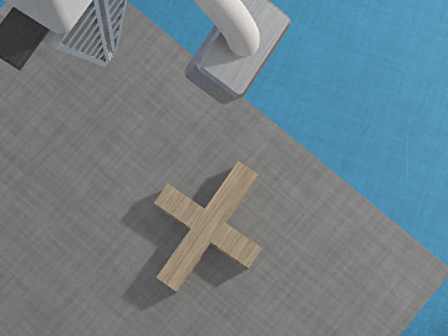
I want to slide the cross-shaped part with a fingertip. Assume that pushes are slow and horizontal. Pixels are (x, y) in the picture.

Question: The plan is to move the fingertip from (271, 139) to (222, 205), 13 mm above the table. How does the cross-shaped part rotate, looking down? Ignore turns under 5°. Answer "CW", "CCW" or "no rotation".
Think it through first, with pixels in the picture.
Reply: In the picture, it goes mostly down.
The center of mass is at (207, 226).
The push's line passes through the center of mass.
Pushing down, through the center of mass, slides it with almost no turn.
Answer: no rotation
